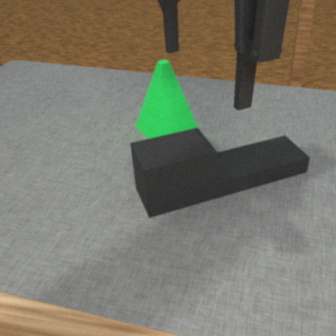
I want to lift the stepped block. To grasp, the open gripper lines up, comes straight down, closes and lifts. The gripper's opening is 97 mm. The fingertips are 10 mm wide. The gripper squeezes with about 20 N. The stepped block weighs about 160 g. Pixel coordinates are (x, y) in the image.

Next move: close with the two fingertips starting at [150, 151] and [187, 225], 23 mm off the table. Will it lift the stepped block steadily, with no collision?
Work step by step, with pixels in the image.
Way in: clear.
The fingers overlap it by 25 mm from their tips.
Width at the pads: 40 mm
Once gripped, the pads press on it about 5° from head-on.
Weight: about 160 g
Center of mass: [203, 168], 37 mm horizontally from the middle of where it's gripped
The pads can hold that.
Answer: Yes.
